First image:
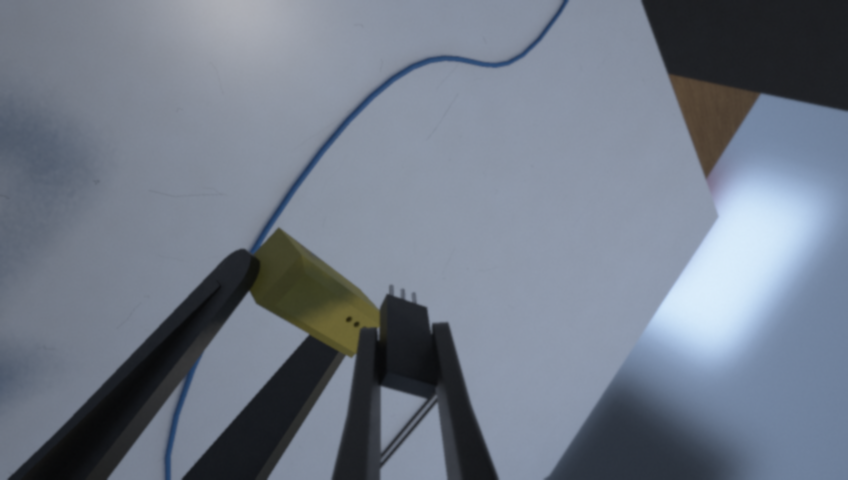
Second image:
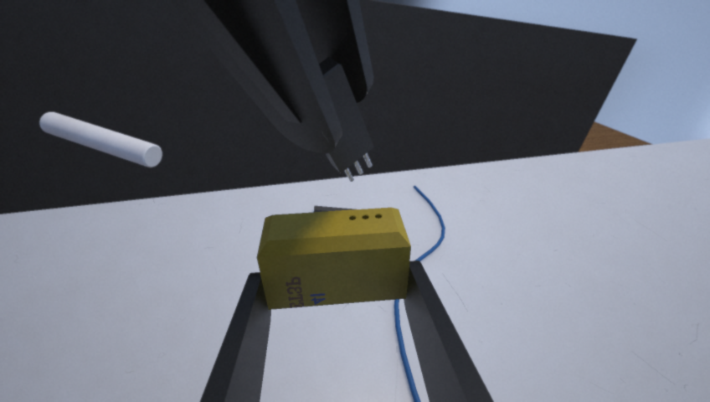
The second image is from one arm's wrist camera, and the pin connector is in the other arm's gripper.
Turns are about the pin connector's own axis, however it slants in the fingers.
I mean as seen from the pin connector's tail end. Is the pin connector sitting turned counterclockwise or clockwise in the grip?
clockwise

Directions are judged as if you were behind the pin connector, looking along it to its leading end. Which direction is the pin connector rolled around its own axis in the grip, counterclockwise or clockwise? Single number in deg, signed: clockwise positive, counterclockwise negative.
+27

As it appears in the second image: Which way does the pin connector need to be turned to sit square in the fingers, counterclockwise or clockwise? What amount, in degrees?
counterclockwise, 27°
